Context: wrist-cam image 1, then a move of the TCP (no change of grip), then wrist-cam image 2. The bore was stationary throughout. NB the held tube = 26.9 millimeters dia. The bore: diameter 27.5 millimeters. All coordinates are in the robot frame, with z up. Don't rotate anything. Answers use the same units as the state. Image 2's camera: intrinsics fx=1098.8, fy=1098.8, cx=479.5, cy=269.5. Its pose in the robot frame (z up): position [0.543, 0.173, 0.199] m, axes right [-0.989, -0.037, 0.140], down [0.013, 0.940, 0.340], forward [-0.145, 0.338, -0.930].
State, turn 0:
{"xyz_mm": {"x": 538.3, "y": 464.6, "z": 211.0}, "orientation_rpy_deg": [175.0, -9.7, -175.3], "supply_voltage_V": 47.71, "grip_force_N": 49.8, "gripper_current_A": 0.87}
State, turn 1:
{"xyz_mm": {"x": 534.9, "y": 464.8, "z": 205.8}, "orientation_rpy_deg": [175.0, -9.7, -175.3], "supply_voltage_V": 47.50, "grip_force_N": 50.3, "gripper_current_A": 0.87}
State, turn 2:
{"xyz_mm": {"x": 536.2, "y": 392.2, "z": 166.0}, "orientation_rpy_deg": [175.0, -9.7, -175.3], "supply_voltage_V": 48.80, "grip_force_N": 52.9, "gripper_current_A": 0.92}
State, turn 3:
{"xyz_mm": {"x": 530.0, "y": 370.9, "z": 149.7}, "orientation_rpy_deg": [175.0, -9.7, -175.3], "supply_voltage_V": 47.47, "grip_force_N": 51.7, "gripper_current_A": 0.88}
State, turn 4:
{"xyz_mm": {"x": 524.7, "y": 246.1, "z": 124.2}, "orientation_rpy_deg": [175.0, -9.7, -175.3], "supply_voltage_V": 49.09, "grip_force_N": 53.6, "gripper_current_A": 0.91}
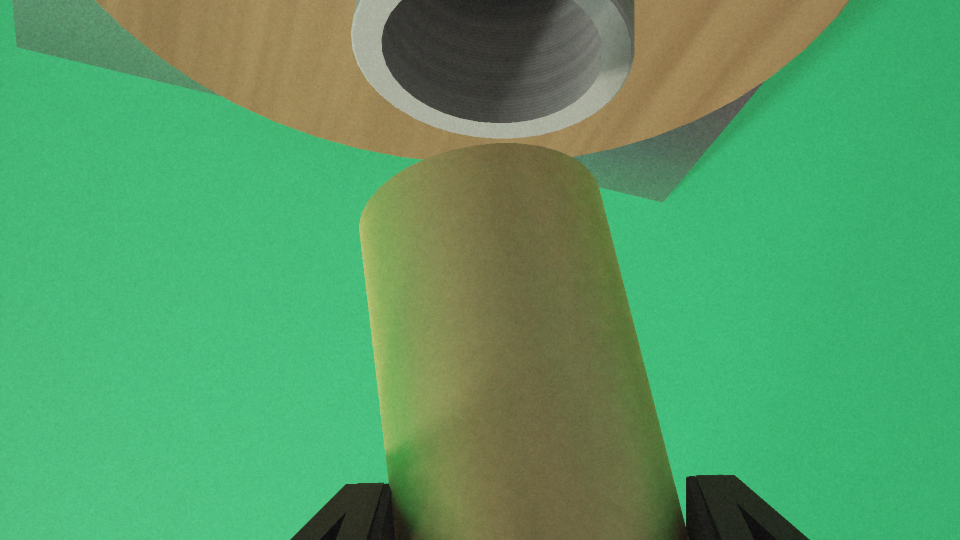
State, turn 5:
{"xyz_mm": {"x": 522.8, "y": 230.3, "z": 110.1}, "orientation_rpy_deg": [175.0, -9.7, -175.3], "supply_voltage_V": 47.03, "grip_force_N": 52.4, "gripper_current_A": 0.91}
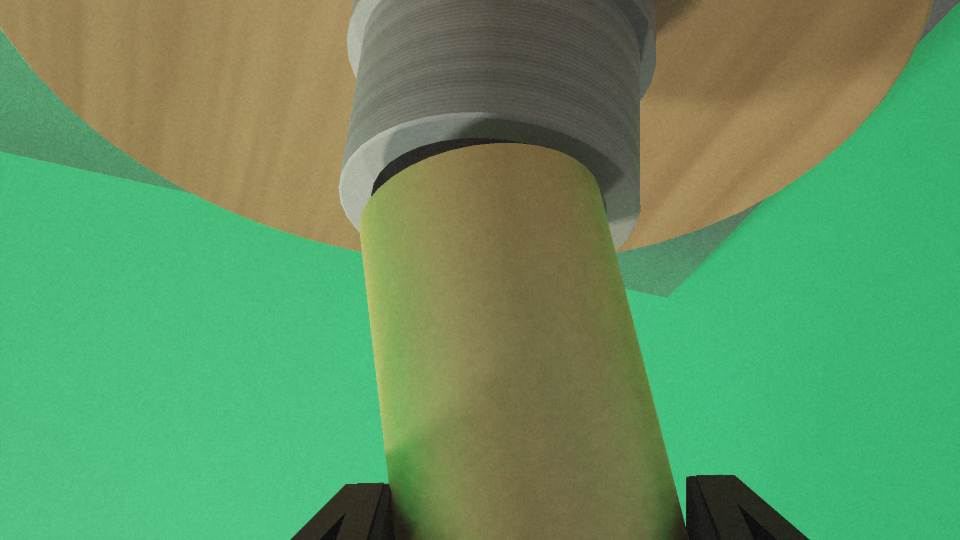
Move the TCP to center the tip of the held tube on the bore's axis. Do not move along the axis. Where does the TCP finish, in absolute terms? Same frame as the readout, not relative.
{"x": 521.6, "y": 234.4, "z": 106.8}

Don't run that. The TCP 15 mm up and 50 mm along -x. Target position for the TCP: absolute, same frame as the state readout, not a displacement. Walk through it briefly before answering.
Now at {"x": 522.8, "y": 230.3, "z": 110.1}
Move by {"x": -50.0, "y": 0.0, "z": 15.0}
x: 522.8 - 50.0 = 472.8
y: 230.3 + 0.0 = 230.3
z: 110.1 + 15.0 = 125.1
Answer: {"x": 472.8, "y": 230.3, "z": 125.1}

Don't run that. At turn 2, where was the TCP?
{"x": 536.2, "y": 392.2, "z": 166.0}
